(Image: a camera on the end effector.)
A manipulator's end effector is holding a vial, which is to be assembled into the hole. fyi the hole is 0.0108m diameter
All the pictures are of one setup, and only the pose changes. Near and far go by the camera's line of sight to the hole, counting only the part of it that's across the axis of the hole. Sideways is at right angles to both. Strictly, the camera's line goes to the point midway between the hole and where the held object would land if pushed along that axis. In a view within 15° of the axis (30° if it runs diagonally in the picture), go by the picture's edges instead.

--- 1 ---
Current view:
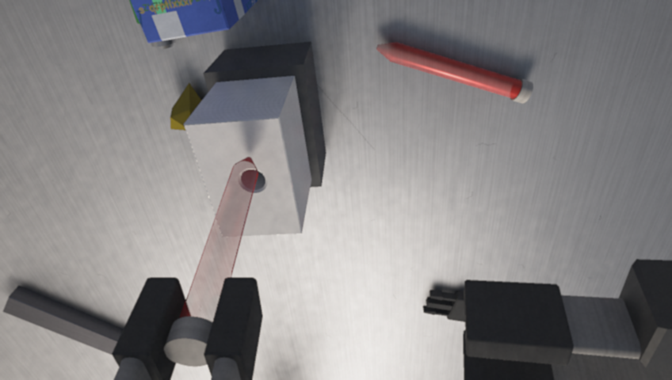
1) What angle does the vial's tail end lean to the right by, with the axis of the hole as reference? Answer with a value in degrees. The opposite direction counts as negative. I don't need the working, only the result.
+3
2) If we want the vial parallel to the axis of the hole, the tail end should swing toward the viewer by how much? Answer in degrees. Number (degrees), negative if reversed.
+1
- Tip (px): x=249, y=159
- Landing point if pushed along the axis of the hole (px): x=250, y=156
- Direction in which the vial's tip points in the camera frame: [0.00, -0.60, 0.80]

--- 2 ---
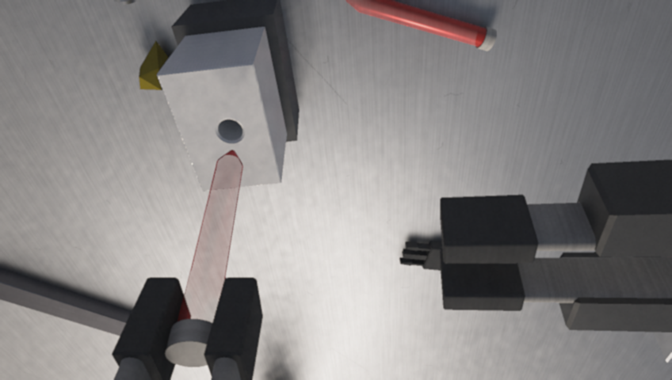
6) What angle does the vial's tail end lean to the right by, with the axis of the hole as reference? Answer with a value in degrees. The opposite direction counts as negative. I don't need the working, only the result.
+3
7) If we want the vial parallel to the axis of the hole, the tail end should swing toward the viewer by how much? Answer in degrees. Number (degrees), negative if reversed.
+1
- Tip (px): x=232, y=152
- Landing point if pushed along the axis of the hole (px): x=238, y=131
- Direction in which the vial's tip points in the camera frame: [-0.07, -0.64, 0.77]
